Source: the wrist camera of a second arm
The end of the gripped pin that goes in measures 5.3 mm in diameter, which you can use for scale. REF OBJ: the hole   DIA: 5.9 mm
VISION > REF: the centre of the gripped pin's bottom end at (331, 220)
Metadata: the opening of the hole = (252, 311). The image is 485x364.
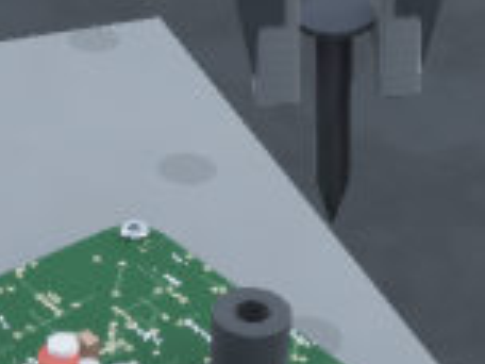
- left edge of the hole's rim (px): (233, 309)
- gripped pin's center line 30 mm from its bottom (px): (333, 51)
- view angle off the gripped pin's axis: 55°
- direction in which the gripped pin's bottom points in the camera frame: [0.08, 0.81, 0.58]
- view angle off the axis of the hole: 52°
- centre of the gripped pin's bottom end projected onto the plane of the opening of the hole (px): (322, 304)

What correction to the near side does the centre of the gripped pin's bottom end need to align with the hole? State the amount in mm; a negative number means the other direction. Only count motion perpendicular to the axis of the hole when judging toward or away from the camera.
3.9

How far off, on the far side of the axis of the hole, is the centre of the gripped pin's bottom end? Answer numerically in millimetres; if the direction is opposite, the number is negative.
3.9

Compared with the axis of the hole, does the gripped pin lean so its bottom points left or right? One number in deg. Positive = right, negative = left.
5

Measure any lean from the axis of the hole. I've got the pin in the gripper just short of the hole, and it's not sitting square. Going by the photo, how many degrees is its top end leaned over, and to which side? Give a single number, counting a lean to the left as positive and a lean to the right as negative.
5°
